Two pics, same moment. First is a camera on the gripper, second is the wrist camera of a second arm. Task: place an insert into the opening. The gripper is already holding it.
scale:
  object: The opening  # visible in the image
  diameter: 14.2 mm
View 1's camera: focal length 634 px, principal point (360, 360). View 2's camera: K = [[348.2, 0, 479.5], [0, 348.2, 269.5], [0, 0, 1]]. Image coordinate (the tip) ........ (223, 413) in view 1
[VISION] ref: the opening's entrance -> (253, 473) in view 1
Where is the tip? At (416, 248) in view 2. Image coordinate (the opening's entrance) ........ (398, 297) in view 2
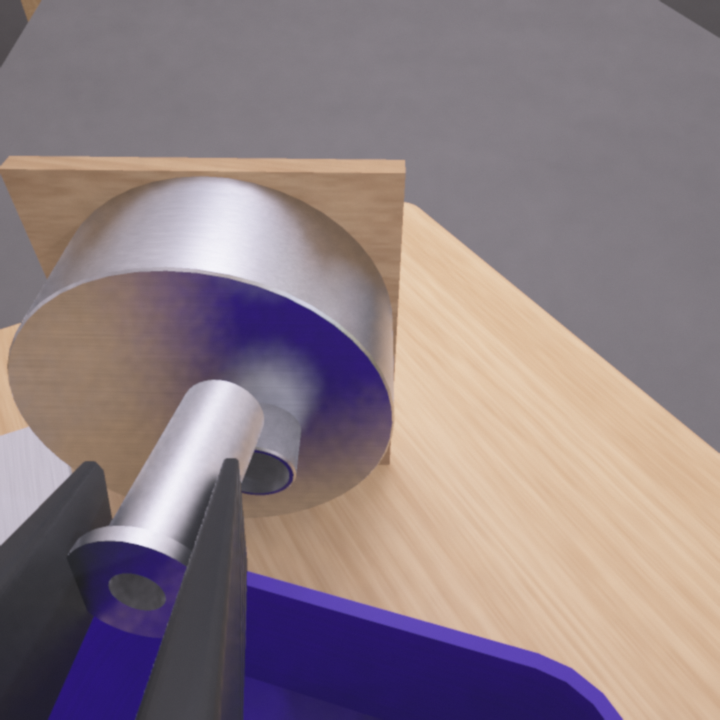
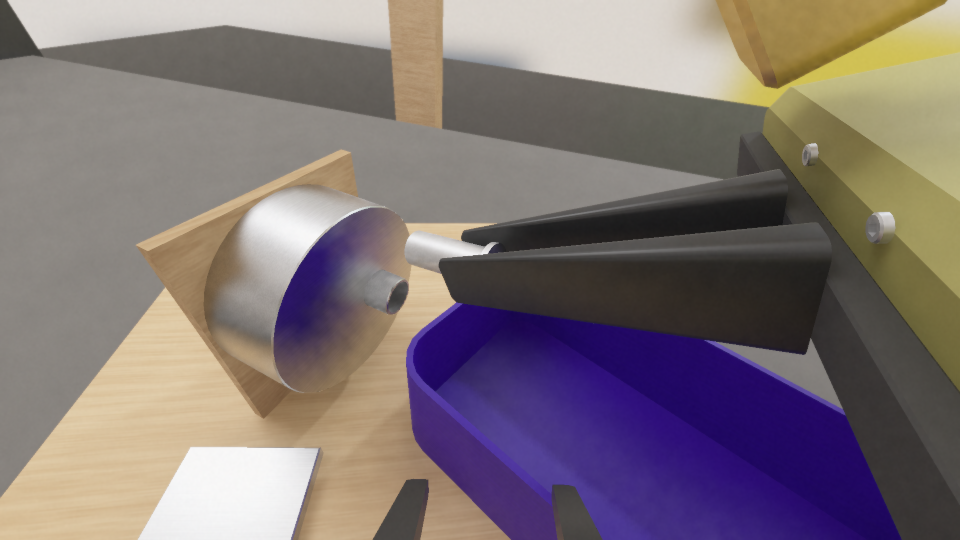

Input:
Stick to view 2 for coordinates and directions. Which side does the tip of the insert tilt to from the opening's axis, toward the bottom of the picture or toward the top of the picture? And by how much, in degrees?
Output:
3° down
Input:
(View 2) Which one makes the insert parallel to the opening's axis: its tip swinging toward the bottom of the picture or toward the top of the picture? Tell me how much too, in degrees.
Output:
3° up
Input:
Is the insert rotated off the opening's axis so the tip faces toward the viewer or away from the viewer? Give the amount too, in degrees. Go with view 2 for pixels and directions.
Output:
12° away
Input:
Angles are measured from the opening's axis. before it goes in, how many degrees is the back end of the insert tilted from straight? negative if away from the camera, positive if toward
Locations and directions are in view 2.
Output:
+12°
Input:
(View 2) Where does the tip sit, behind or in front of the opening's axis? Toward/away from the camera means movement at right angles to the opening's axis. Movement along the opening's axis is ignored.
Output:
in front
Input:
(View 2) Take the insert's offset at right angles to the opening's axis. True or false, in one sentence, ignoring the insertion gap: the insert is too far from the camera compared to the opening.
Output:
False, it is not too far from the camera.
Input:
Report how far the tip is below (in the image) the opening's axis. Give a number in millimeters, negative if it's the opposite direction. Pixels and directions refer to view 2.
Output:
-20.5
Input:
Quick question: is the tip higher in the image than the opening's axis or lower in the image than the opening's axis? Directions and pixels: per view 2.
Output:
higher
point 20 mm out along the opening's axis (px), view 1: (238, 566)
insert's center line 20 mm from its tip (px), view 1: (176, 510)
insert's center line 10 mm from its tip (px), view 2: (438, 254)
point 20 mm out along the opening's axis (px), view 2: (439, 314)
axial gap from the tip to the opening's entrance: 10.1 mm
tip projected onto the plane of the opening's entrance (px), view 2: (393, 239)
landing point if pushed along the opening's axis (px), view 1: (234, 367)
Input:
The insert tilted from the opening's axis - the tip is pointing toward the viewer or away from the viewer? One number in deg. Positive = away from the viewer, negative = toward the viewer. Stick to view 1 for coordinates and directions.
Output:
9
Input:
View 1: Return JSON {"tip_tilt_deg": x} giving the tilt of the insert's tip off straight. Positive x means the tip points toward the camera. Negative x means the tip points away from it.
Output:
{"tip_tilt_deg": -9}
